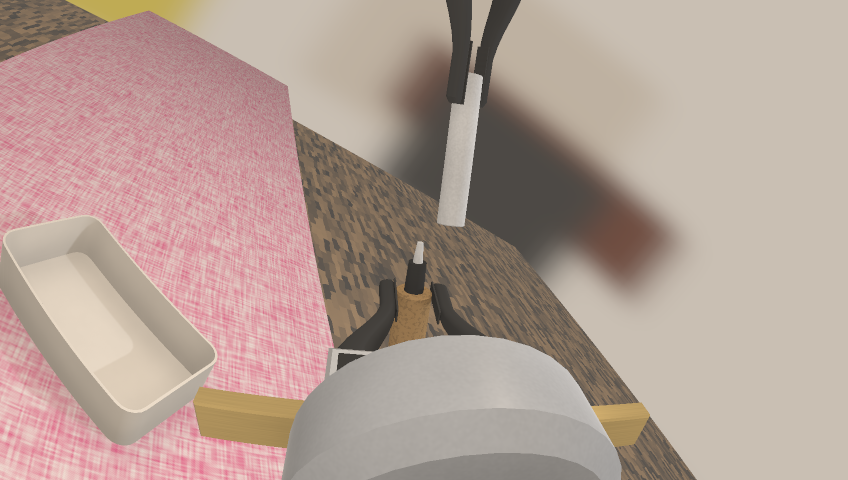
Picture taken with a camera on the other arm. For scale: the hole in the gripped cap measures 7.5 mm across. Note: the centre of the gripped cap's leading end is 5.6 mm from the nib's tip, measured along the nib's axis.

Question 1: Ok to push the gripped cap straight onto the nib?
No. Tilt the gripped cap's rear end 10 degrees toward the viewer, pivoting on its leading end. Move the gripped cap 9 mm to the left and 7 mm toward the viewer. Then push it straight on.
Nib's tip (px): (420, 242)
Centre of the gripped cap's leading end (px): (450, 224)
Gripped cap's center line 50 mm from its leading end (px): (468, 83)
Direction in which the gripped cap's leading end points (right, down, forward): [-0.12, 0.98, 0.14]
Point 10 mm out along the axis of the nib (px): (424, 213)
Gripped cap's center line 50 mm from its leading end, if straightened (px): (472, 81)
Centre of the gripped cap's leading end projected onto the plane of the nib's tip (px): (448, 240)
